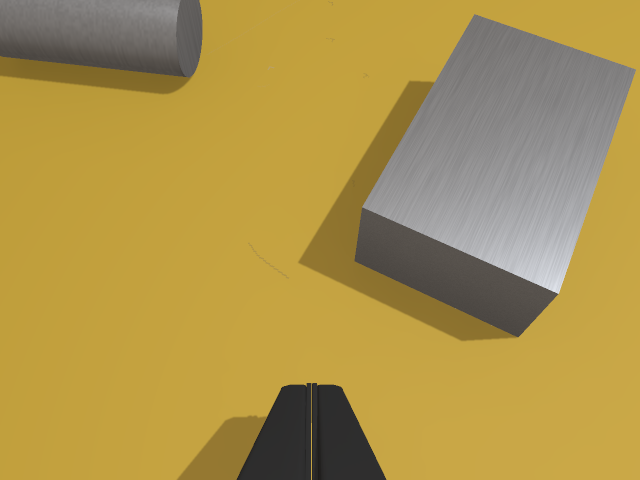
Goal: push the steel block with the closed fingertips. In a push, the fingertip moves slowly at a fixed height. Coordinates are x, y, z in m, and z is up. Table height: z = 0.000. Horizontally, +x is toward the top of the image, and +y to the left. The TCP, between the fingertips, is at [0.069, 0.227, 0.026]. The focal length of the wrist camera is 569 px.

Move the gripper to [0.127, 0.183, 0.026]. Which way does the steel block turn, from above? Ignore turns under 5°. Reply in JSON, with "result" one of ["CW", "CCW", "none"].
{"result": "none"}

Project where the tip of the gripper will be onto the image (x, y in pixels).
[464, 198]

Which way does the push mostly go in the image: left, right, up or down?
up

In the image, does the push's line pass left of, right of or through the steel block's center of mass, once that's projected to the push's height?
Through it
